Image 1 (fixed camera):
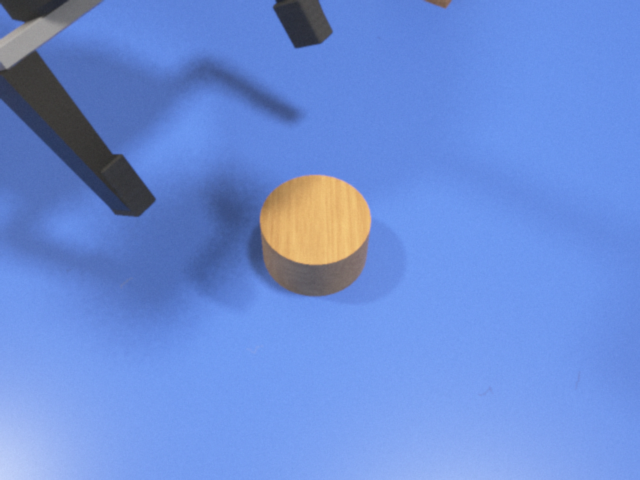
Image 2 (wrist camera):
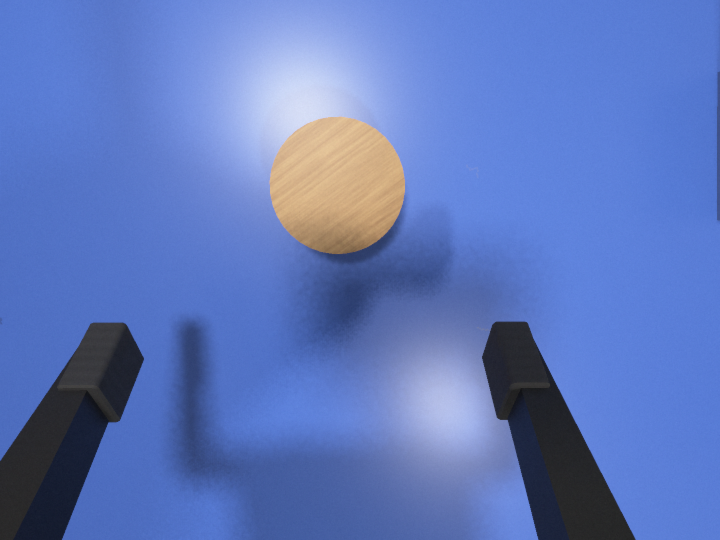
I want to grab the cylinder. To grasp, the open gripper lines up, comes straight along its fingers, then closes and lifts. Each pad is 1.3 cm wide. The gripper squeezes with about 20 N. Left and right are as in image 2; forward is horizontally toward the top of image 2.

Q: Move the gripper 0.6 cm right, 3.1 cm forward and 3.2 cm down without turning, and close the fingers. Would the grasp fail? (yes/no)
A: no

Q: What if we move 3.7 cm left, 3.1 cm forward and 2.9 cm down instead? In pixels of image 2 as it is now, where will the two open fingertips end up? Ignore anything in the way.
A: [51, 215] and [345, 216]

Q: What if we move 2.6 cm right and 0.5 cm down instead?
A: [244, 335] and [577, 334]

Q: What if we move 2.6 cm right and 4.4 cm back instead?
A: [245, 498] and [575, 495]

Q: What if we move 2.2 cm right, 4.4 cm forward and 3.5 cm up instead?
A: [152, 148] and [680, 150]

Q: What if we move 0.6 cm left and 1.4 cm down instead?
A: [139, 326] and [452, 325]
